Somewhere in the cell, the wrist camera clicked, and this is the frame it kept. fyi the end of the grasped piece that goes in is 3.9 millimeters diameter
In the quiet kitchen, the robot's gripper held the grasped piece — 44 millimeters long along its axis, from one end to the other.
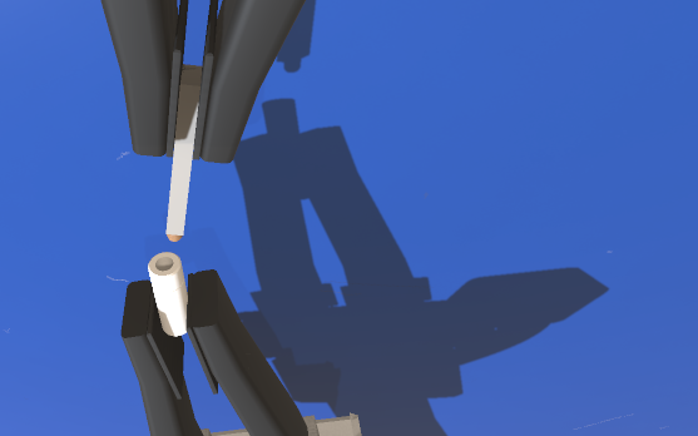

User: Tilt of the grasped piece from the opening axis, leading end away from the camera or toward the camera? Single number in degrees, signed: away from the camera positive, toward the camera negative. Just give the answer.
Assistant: 0

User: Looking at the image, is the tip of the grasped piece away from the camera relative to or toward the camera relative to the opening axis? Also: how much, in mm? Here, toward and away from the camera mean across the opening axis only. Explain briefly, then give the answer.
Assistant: Leading end at [174, 237], opening at [164, 263]
Gap along the axis ≈ 10.8 mm
Pushed straight in, it lands at [180, 268]
Its miss has a component of 7.9 px toward the camera
Scale that way ≈ 3.12 px/mm
Offset = 7.9 / 3.12 = 2.5 mm
=> toward, 2.5 mm

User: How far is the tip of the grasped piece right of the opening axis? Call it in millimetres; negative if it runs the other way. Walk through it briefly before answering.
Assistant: Leading end at [174, 237], opening at [164, 263]
Gap along the axis ≈ 10.8 mm
Pushed straight in, it lands at [180, 268]
Its miss has a component of 14.8 px right
Scale that way ≈ 4.1 px/mm
Offset = 14.8 / 4.1 = 3.6 mm
=> 3.6

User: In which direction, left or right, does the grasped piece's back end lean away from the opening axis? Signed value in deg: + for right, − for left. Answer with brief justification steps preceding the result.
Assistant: Leading end at [174, 237]
30 mm back along its center line: [185, 133]
If it were straight, that would be at [154, 137]
The difference has a component of 31.2 px right
At about 4.82 px/mm, that's 31.2 / 4.82 = 6.5 mm
Its back end leans asin(6.5 / 30) = 13° that way, so its leading end points left
=> 13
